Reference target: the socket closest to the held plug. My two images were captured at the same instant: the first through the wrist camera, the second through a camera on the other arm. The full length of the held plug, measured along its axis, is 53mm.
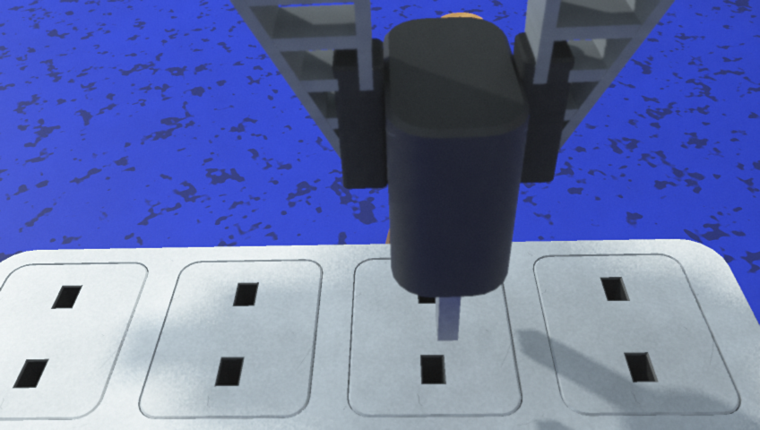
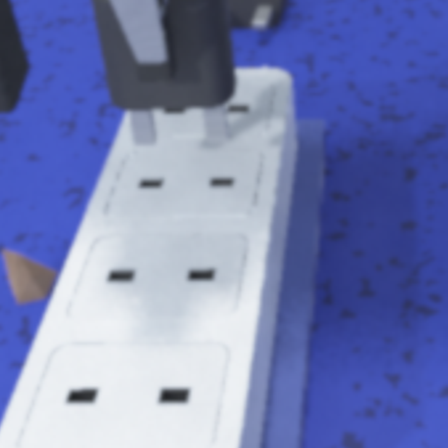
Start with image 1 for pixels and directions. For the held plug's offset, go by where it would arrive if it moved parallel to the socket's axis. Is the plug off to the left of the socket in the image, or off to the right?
It's off to the right.
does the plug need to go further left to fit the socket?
yes
